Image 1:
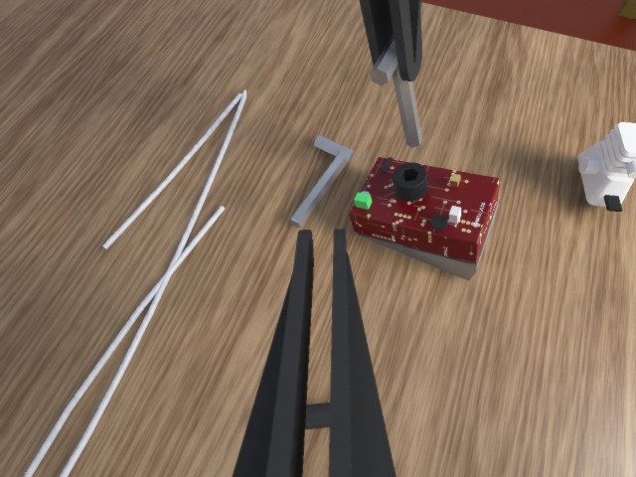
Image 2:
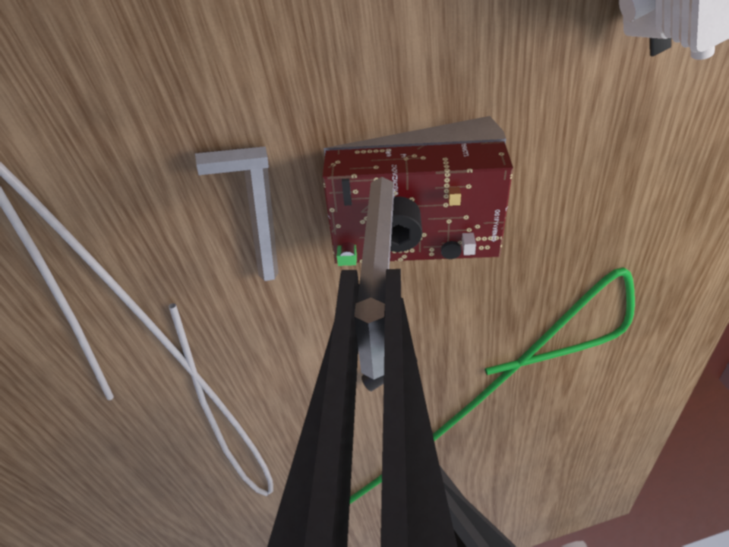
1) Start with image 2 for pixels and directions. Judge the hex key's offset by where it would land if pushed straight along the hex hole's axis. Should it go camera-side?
No.
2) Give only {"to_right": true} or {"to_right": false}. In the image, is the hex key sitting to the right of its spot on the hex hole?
{"to_right": false}
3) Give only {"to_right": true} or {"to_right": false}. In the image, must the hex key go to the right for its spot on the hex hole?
{"to_right": true}
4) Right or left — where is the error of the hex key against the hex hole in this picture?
Left
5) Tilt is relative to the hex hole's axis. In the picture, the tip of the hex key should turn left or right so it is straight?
left
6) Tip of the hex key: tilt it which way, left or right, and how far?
4° to the left
